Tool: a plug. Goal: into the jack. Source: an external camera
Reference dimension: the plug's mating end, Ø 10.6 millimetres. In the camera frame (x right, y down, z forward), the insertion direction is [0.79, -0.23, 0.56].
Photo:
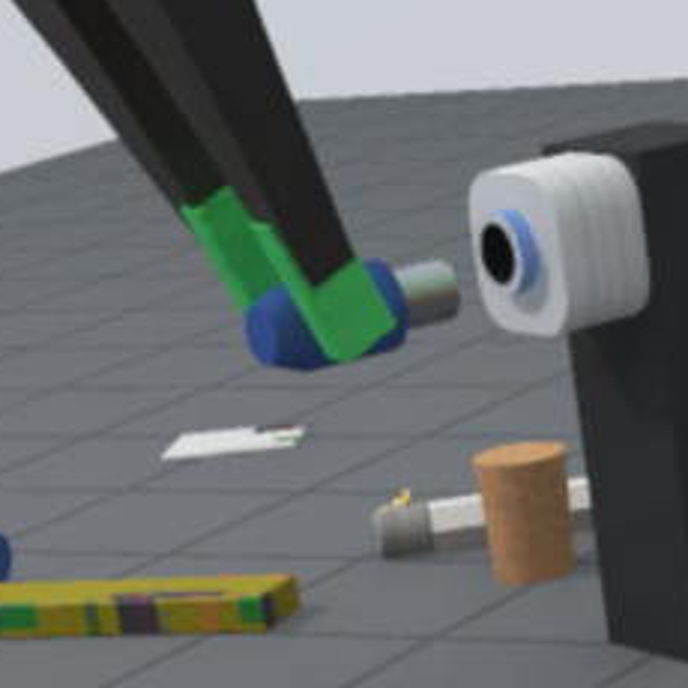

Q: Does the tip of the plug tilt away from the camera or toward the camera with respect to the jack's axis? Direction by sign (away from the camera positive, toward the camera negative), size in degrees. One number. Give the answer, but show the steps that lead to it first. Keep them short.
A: Tip at (451, 288)
30 mm back along its center line: (301, 324)
If it were straight, that would be at (301, 324)
The difference has a component of 0.0 px toward the camera
At about 2.83 px/mm, that's 0.0 / 2.83 = 0.0 mm
Its back end leans asin(0.0 / 30) = 0° that way
So: 0

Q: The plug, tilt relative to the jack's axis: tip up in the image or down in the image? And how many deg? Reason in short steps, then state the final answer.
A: Tip at (451, 288)
30 mm back along its center line: (301, 324)
If it were straight, that would be at (301, 324)
The difference has a component of 0.0 px down in the image
At about 5.95 px/mm, that's 0.0 / 5.95 = 0.0 mm
Its back end leans asin(0.0 / 30) = 0° that way
So: 0 degrees

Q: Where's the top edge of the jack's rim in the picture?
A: (489, 222)

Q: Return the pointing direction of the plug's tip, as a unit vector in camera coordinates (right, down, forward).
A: [0.79, -0.23, 0.56]

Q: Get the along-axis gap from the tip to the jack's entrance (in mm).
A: 10.4 mm
